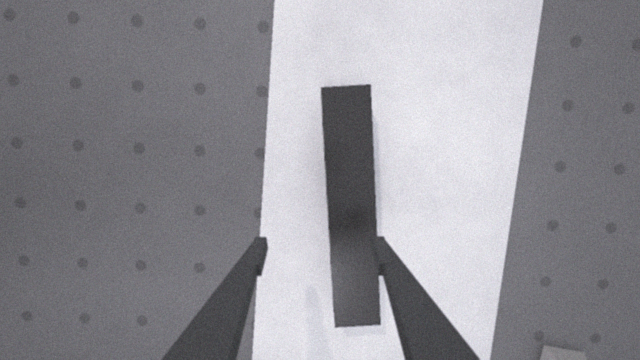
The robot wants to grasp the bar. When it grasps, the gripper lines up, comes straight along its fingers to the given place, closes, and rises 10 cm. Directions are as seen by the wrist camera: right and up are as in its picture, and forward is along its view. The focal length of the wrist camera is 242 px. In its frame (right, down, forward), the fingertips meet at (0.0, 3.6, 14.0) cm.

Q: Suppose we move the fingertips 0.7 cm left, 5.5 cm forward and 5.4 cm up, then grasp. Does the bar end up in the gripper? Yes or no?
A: No

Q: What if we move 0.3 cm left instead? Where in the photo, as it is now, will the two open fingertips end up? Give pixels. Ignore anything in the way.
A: (262, 242) and (366, 241)

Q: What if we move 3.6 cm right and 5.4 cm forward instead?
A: (327, 225) and (402, 224)
